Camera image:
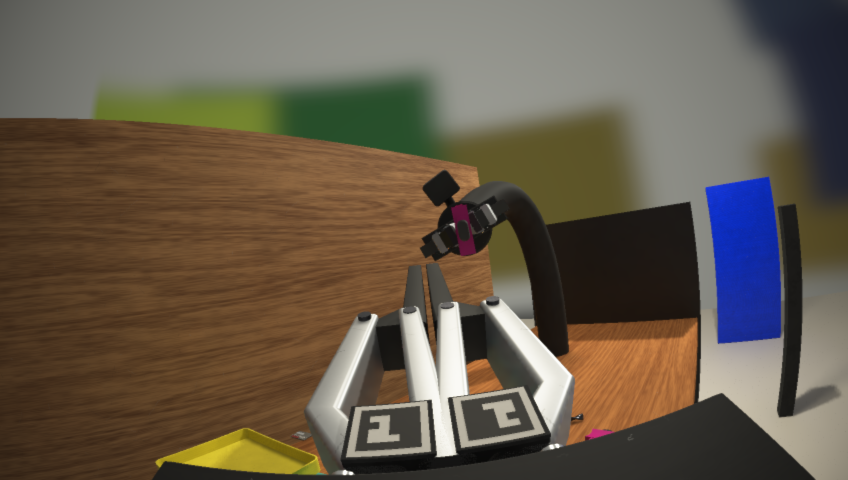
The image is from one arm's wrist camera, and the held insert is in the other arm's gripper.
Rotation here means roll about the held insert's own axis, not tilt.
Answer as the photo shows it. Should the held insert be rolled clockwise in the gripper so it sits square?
no
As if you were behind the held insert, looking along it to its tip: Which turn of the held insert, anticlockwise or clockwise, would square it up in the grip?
clockwise
